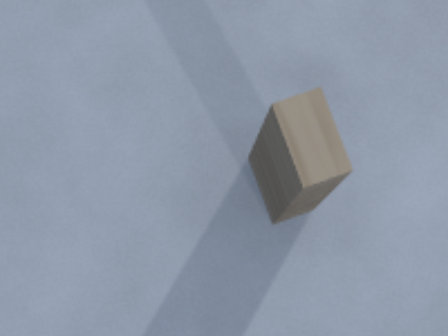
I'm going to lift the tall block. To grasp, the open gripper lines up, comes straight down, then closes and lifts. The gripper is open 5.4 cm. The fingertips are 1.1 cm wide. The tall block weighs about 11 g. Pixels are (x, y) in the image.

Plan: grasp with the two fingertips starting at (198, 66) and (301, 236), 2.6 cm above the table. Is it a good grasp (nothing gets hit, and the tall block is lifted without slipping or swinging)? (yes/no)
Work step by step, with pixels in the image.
Way in: clear.
The fingers overlap it by 4.4 cm from their tips.
Width at the pads: 2.1 cm
Once gripped, the pads press on it about 5° from head-on.
Weight: about 11 g
Center of mass: (294, 163), 0.5 cm horizontally from the middle of where it's gripped
The pads can hold that.
Answer: yes
